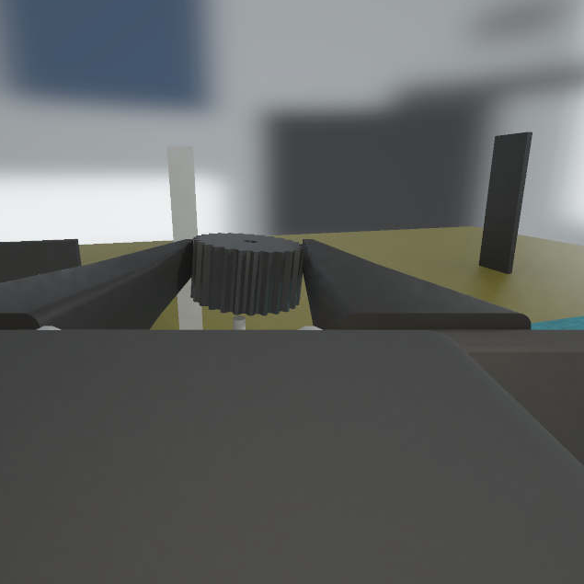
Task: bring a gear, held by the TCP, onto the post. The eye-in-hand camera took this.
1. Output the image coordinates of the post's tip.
x=239, y=318

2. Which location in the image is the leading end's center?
x=246, y=296

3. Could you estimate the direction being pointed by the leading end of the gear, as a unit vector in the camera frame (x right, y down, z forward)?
[-0.09, 0.98, 0.18]

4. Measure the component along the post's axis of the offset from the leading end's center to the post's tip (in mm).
9.5

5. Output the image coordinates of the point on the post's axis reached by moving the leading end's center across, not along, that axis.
x=238, y=296

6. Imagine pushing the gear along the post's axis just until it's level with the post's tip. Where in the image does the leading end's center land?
x=246, y=317

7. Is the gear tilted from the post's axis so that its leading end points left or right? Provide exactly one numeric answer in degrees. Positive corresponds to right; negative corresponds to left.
-5.6

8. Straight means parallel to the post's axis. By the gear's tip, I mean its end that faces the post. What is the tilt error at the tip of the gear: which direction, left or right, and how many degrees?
Left, 5.6°

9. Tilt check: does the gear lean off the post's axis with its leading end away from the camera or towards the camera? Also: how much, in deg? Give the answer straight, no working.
1.5° towards
